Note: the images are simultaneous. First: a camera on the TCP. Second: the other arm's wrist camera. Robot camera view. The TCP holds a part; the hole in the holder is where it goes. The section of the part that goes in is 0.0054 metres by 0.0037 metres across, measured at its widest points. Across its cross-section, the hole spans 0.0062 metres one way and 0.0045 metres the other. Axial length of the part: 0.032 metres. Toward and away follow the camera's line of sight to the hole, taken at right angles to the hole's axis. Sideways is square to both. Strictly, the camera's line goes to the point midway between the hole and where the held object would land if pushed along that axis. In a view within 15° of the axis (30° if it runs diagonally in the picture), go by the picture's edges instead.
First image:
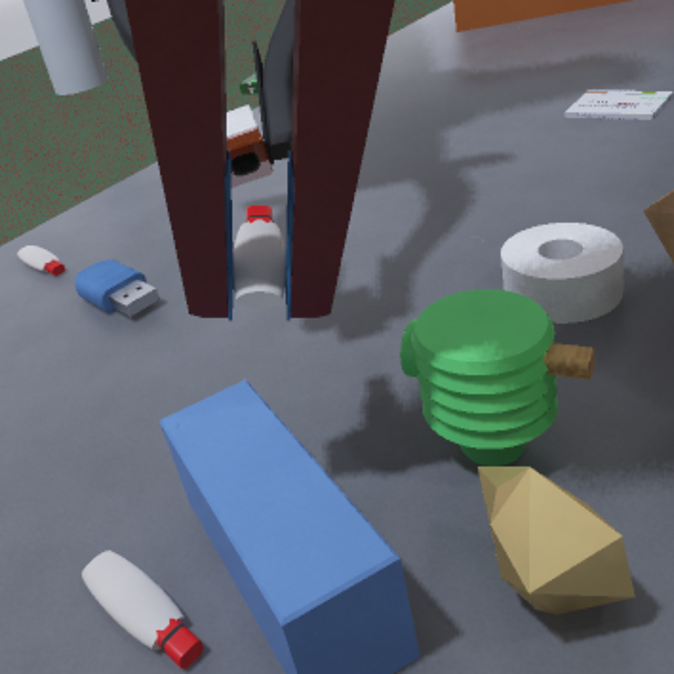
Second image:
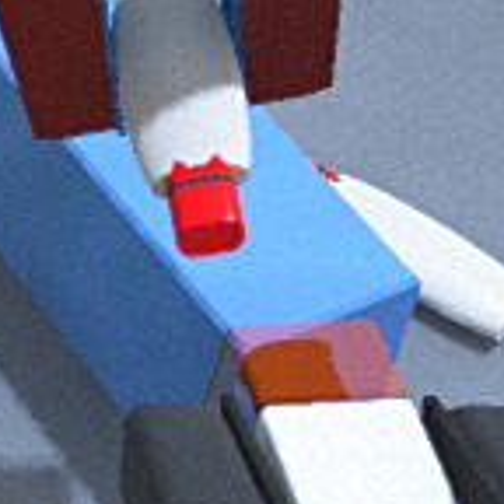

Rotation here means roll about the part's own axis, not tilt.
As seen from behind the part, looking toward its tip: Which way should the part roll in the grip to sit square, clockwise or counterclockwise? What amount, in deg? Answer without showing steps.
0°

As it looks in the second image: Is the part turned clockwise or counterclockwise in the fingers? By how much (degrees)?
0°

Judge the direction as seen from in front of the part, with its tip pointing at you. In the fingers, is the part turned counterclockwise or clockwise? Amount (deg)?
0°
